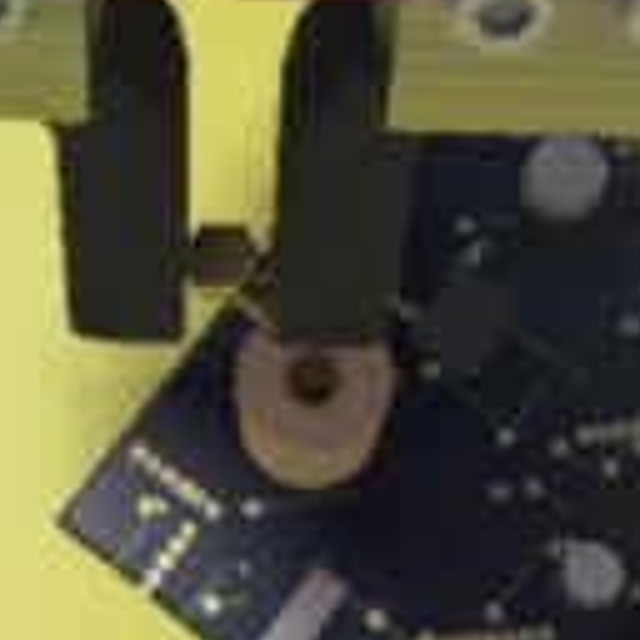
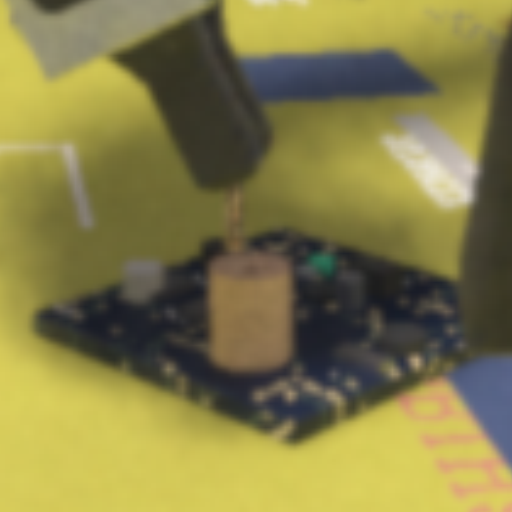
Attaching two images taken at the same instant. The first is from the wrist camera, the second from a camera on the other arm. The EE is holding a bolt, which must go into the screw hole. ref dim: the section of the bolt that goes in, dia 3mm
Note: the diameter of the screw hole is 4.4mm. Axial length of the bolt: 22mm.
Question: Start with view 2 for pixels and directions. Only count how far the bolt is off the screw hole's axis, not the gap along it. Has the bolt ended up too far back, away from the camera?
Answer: No

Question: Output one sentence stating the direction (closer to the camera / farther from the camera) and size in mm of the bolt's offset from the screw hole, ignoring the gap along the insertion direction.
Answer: The bolt is 1.3 mm closer to the camera.

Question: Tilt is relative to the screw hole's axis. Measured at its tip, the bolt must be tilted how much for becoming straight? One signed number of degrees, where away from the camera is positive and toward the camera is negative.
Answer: -14°

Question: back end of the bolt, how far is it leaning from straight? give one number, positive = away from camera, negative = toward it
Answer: -14°
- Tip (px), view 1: (294, 337)
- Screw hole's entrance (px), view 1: (314, 375)
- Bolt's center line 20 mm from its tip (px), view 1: (225, 263)
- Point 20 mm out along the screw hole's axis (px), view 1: (323, 298)
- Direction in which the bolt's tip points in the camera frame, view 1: [0.28, 0.29, 0.91]
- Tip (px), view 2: (235, 247)
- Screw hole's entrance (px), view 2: (250, 265)
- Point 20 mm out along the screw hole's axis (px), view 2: (250, 139)
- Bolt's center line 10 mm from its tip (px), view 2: (234, 191)
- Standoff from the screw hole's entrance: 0.35 cm
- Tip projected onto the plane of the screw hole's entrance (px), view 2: (235, 269)
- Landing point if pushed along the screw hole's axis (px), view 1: (294, 350)

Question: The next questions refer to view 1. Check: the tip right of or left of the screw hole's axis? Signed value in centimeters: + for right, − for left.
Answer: -0.15

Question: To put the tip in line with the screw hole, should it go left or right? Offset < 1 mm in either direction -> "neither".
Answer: Right
